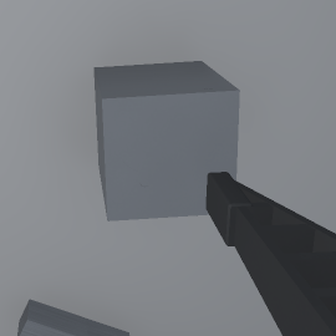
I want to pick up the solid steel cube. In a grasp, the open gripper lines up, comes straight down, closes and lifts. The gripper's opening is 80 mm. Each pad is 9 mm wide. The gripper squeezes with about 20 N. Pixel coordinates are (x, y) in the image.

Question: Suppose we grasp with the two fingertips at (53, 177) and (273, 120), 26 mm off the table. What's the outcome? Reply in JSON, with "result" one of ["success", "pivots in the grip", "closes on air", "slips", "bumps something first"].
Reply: {"result": "success"}
